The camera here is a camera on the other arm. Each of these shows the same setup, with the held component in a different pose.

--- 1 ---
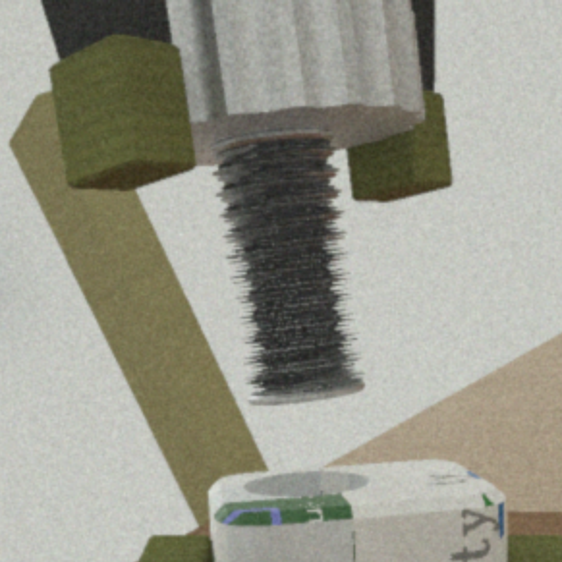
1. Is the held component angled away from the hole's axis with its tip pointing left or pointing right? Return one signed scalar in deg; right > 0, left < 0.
4.8
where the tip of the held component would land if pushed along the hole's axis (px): [311, 485]
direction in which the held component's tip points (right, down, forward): [0.13, 0.98, 0.18]
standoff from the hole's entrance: 14.7 mm

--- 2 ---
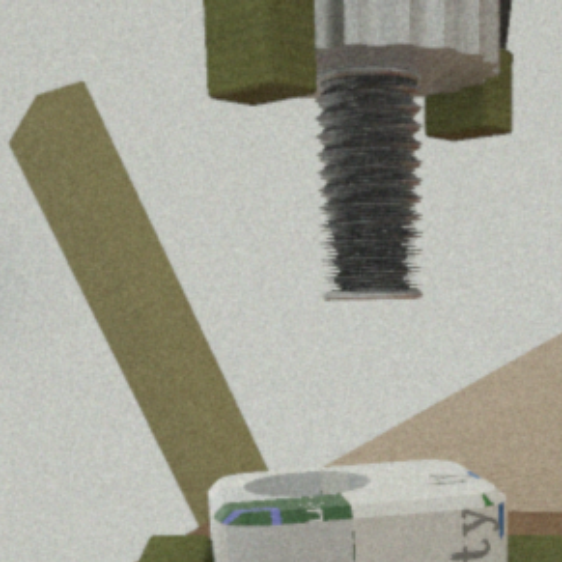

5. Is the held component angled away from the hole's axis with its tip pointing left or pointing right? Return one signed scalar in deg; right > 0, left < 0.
-1.1
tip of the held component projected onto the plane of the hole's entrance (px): [378, 450]
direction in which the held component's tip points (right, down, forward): [0.02, 0.98, 0.18]
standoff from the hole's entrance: 29.0 mm

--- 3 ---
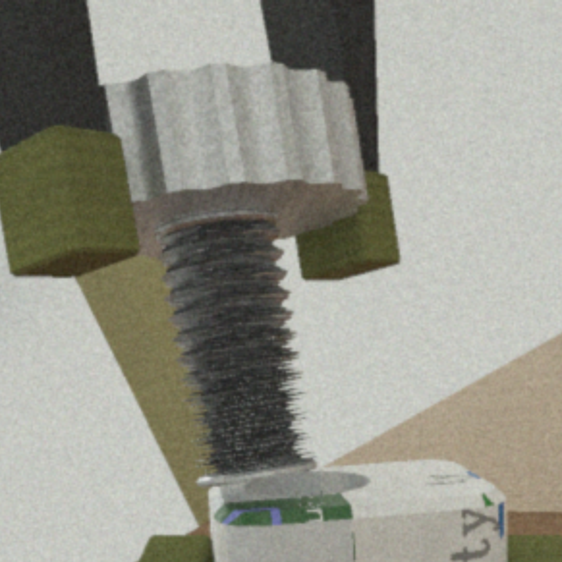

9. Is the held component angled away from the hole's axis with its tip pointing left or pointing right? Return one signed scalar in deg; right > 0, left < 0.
6.0
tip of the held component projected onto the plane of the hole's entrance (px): [259, 495]
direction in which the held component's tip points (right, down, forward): [0.16, 0.99, 0.06]
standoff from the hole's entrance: 2.8 mm

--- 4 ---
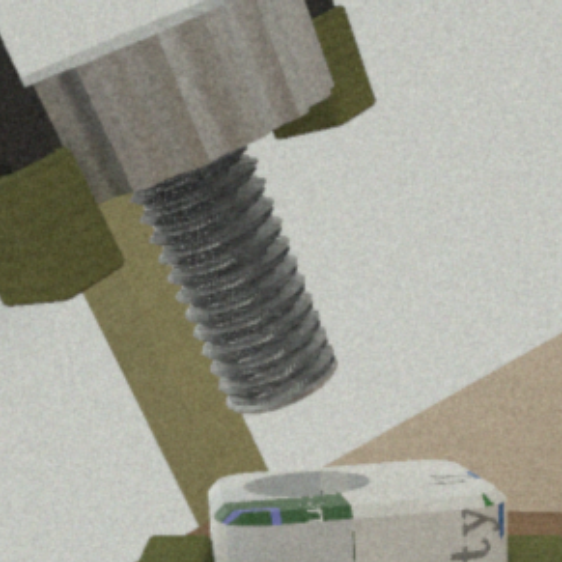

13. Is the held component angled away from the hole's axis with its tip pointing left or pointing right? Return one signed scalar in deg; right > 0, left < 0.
18.8
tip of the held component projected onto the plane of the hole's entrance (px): [289, 483]
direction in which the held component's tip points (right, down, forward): [0.34, 0.81, 0.47]
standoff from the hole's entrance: 16.5 mm

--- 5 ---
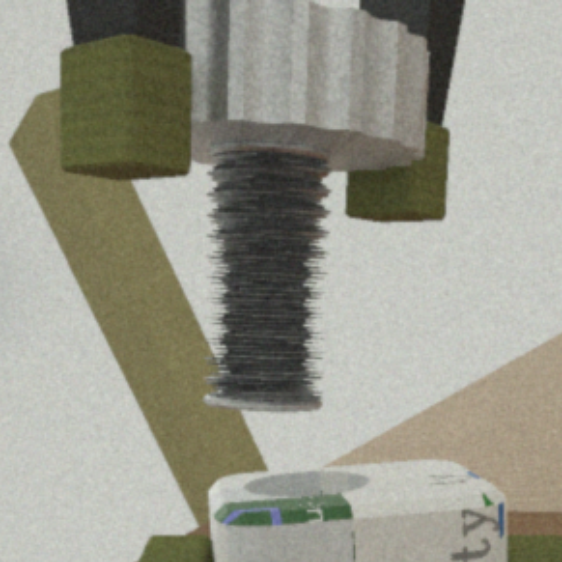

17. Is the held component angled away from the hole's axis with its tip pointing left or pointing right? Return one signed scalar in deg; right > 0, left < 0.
-5.1
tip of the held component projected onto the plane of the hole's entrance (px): [268, 486]
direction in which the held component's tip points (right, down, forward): [-0.05, 0.99, 0.16]
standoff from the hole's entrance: 13.3 mm

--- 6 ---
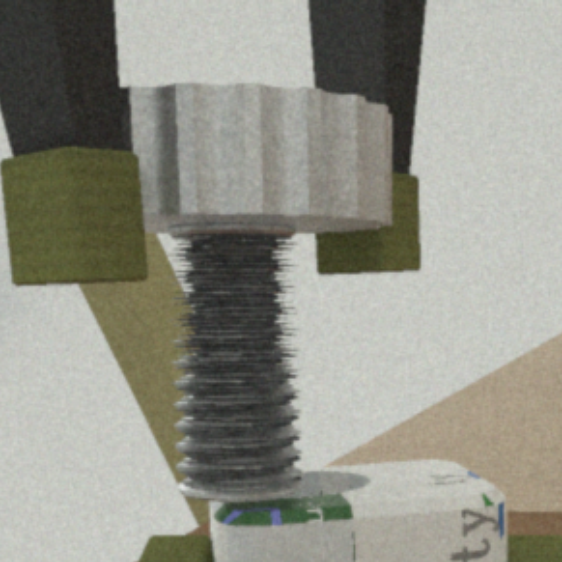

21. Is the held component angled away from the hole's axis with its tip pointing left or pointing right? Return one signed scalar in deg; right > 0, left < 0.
-1.9
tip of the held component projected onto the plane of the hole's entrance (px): [241, 498]
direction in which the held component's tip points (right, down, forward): [0.01, 0.98, 0.18]
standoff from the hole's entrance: 1.3 mm

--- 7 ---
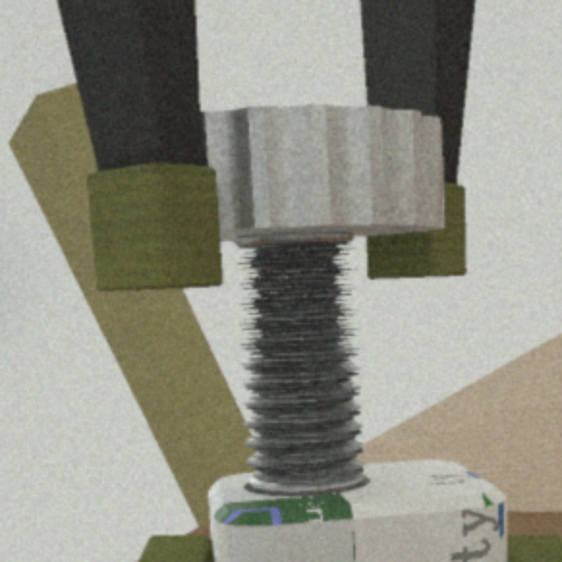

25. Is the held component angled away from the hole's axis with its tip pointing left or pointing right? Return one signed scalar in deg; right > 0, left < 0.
0.0
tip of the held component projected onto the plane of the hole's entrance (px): [307, 483]
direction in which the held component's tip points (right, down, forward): [0.04, 0.98, 0.20]
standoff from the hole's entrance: 0.2 mm
